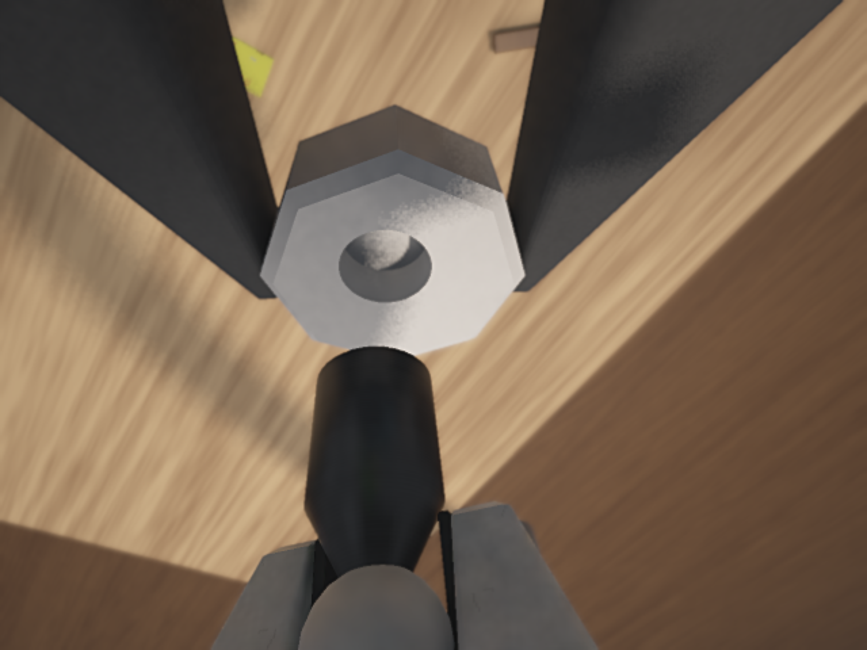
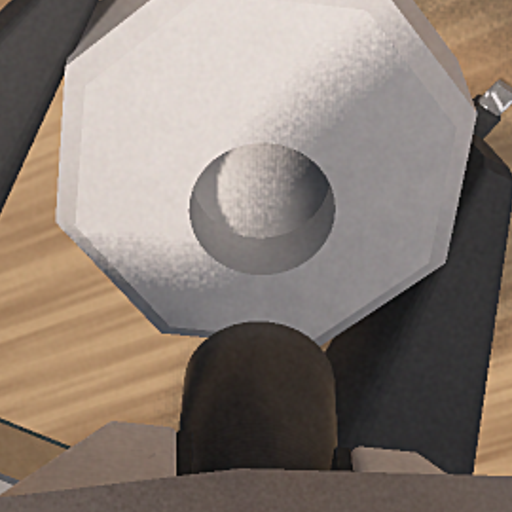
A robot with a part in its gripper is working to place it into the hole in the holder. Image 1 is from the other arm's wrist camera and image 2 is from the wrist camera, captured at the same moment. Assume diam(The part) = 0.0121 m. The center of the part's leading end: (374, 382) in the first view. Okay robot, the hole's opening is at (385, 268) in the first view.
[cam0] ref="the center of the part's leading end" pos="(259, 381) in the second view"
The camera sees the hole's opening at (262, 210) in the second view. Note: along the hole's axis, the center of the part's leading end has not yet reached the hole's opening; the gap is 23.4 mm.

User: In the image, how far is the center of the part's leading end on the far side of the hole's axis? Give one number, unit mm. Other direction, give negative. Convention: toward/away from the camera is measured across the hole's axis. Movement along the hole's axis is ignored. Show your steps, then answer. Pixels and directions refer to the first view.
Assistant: The first view: leading end at (374, 382), hole at (385, 268)
The second view: leading end at (259, 381), hole at (262, 210)
Let g be the gap along the axis, d the offset away from the first view's camera, and s the offset to the right in the first view
s ≈ -1.5 mm
In the first view it looks 12.0 mm out along the axis: 0.63 g + 0.77 d + 0.01 s = 12.0
In the second view it looks 13.7 mm out along the axis: 0.44 g - 0.77 d - 0.47 s = 13.7
Solving: g = 23.4 mm, d = -3.5 mm
Final answer: -3.5

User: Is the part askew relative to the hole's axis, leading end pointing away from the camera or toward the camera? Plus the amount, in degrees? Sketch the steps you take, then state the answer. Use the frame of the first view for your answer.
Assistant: If it were straight, the part would be seen about 53° from end-on
It's seen about 50° from end-on
Its back end leans 53 - 50 = 3° toward the camera, so its leading end points away from the camera
Final answer: Away, 3°

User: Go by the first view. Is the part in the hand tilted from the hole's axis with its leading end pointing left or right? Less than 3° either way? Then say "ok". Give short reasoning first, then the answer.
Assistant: Leading end at (374, 382)
20 mm back along its center line: (376, 583)
If it were straight, that would be at (374, 587)
The difference has a component of 2.6 px right
At about 13.07 px/mm, that's 2.6 / 13.07 = 0.2 mm
Its back end leans asin(0.2 / 20) = 1° that way, so its leading end points left
Final answer: ok

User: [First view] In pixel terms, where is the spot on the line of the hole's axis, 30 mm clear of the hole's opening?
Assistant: (389, 454)

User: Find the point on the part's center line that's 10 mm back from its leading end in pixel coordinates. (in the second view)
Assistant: (257, 456)

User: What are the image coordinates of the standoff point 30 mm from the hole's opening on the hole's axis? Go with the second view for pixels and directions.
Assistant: (268, 384)

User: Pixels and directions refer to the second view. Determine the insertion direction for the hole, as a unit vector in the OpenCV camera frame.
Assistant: [-0.01, -0.51, 0.86]

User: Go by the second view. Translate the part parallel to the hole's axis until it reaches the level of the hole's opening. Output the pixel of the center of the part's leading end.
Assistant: (256, 248)

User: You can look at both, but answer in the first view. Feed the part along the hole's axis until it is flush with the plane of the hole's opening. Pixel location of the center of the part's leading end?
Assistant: (375, 248)

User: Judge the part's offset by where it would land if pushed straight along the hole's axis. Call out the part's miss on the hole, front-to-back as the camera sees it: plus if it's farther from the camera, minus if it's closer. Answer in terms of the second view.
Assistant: +3.9 mm

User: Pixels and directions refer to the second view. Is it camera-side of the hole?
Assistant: No.
